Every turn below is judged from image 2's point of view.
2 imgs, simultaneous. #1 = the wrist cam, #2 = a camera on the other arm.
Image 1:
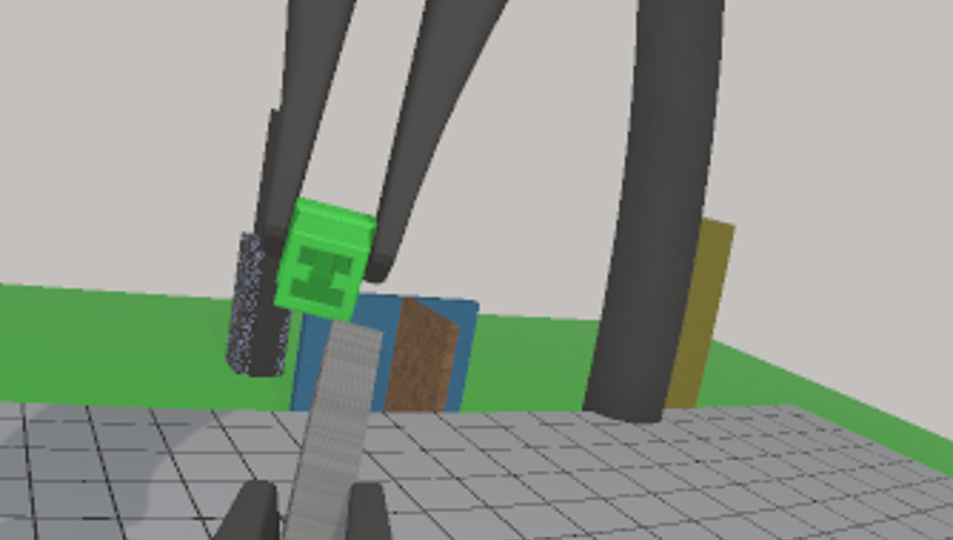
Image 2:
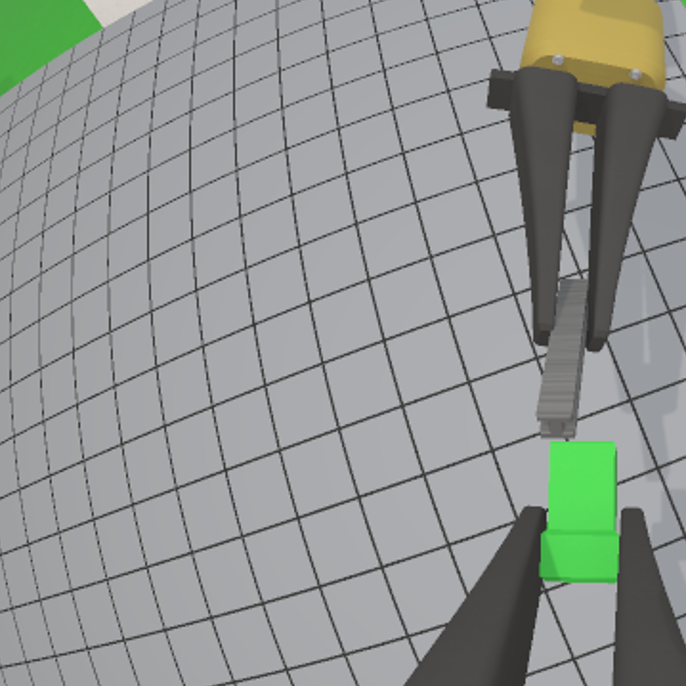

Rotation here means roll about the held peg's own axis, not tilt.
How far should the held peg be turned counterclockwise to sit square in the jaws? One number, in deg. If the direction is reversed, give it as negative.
-15
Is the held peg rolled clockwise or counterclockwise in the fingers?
counterclockwise
